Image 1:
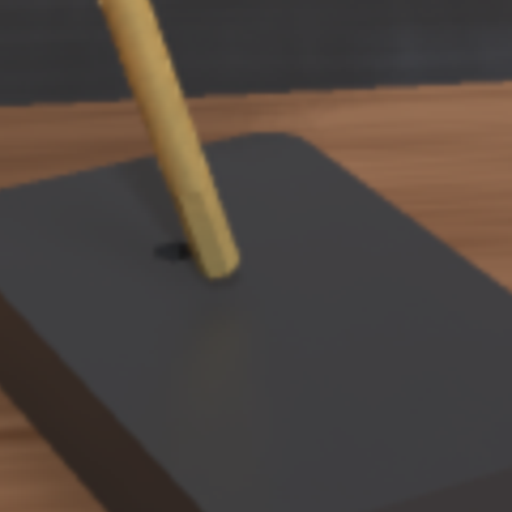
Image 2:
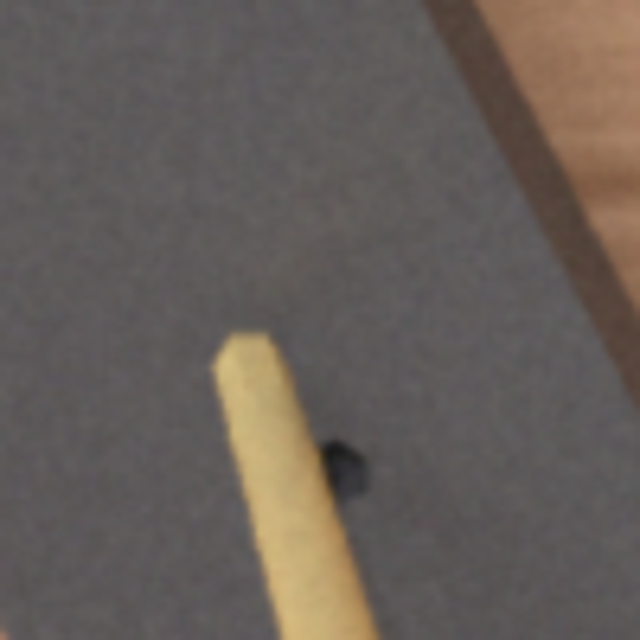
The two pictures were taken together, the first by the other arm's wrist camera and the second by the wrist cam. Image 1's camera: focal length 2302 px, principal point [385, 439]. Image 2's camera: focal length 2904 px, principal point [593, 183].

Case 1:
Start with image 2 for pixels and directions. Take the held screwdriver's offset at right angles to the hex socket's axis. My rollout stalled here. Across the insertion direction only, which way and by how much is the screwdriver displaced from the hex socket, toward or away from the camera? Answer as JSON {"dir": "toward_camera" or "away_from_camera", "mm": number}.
{"dir": "toward_camera", "mm": 6.8}
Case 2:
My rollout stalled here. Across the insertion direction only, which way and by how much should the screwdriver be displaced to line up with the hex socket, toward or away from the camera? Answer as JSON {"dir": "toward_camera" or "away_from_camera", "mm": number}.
{"dir": "away_from_camera", "mm": 6.8}
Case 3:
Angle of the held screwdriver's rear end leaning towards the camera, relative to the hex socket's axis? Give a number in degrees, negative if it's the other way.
11
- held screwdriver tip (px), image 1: [220, 267]
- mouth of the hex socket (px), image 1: [176, 251]
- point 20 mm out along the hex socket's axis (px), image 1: [165, 64]
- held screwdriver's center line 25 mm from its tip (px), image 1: [140, 46]
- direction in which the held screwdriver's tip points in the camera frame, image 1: [0.24, 0.75, 0.61]
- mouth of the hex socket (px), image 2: [334, 473]
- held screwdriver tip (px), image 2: [249, 363]
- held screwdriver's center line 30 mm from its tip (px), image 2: [307, 560]
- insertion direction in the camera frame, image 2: [0.04, -0.39, 0.92]
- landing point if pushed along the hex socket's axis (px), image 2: [255, 346]
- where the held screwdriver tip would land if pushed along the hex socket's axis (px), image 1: [221, 288]
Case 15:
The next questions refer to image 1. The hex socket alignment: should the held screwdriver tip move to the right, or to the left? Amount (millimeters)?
left, 4.2 mm
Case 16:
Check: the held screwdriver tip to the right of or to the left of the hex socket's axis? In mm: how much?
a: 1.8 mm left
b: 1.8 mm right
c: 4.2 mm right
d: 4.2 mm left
c
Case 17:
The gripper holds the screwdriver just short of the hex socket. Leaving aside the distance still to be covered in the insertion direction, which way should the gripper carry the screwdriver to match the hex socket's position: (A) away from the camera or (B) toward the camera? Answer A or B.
A
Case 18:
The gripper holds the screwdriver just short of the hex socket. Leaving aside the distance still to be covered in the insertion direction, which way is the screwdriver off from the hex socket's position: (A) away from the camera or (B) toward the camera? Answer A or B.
B
